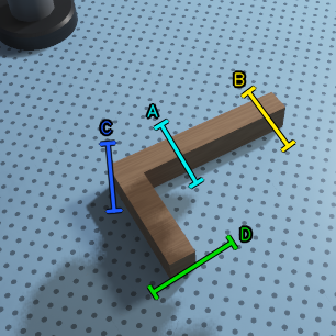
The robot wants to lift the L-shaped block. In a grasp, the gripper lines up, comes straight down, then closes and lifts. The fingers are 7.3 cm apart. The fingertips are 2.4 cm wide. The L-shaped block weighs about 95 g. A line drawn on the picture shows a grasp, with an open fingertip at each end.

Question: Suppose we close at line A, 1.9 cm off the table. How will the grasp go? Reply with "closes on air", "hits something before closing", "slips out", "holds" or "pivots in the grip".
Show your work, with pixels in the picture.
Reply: Open fingertips: [161, 124] and [196, 183]
Way in: clear.
The fingers overlap it by 0.8 cm from their tips.
Width at the pads: 2.3 cm
Once gripped, the pads press on it head-on.
Weight: about 95 g
Center of mass: [186, 170], 1.9 cm horizontally from the middle of where it's gripped
The pads can hold that.
Answer: holds
